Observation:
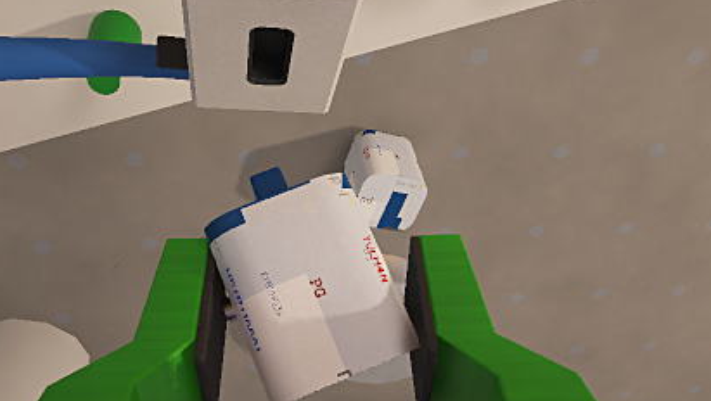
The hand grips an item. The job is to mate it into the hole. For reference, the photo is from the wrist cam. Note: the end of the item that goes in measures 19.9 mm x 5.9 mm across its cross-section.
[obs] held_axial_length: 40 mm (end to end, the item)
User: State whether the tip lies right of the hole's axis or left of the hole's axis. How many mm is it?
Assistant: 0.3 mm left

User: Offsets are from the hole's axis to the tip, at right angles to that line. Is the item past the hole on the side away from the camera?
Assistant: Yes

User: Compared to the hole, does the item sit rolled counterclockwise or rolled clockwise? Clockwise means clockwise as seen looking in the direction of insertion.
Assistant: Counterclockwise
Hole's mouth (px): (269, 58)
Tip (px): (267, 186)
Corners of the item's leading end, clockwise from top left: (249, 176), (278, 165), (282, 194), (256, 204)
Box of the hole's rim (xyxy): [251, 30, 289, 83]
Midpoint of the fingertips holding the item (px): (315, 273)
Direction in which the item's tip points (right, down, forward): [-0.39, -0.91, 0.17]
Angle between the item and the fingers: 41 deg
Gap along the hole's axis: 24.9 mm
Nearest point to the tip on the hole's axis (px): (268, 178)
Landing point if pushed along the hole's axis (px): (267, 69)
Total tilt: 22 deg
